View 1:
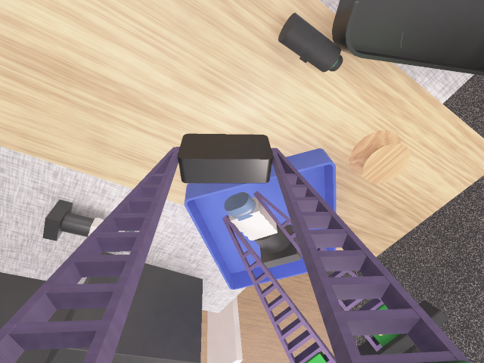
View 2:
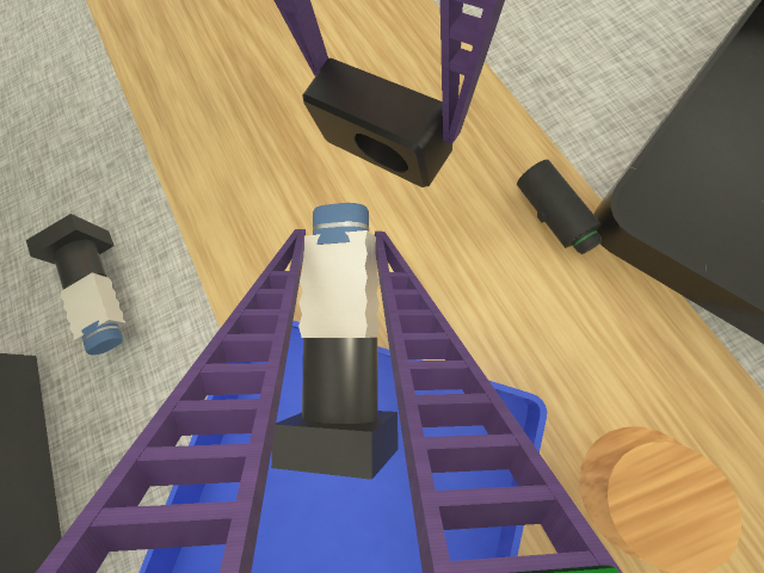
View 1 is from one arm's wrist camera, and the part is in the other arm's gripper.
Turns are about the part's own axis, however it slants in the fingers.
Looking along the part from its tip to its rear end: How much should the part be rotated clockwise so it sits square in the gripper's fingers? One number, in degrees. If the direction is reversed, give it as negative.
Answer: -23
